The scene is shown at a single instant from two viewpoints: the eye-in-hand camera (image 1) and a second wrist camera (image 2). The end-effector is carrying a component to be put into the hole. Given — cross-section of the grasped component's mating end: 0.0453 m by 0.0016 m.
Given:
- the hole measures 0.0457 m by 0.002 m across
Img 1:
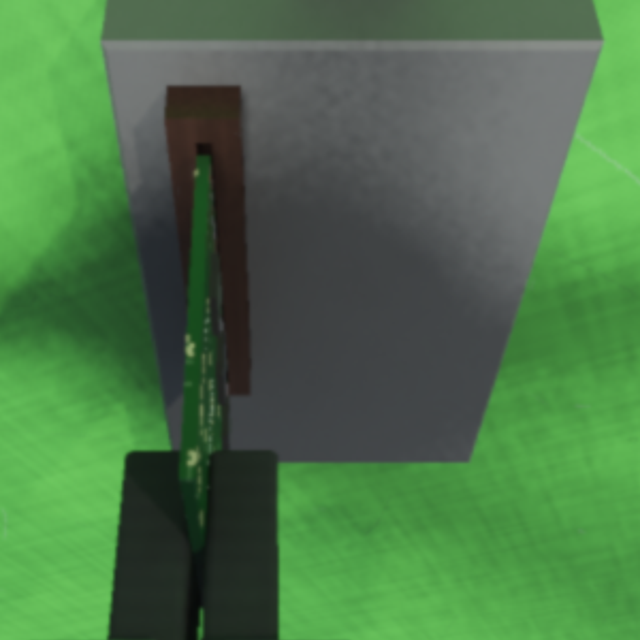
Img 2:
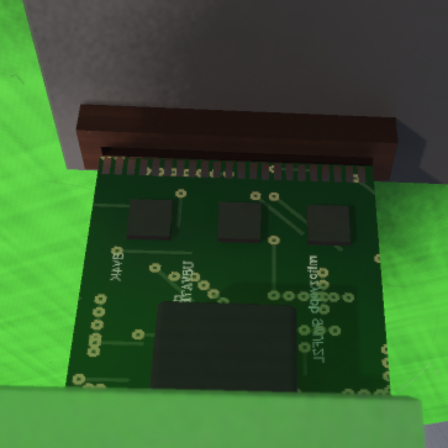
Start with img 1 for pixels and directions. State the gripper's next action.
It's lined up and straight, so guide it straight in.
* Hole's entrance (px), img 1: [214, 280]
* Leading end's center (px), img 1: [214, 288]
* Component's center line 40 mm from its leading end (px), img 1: [205, 537]
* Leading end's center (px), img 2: [237, 164]
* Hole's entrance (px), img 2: [238, 156]
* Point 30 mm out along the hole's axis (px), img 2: [232, 304]
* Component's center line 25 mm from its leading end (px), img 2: [233, 285]
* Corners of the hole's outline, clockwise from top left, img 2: [100, 146], [374, 157], [372, 166], [102, 155]
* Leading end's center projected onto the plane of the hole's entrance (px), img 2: [237, 156]
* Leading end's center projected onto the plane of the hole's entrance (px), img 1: [214, 280]
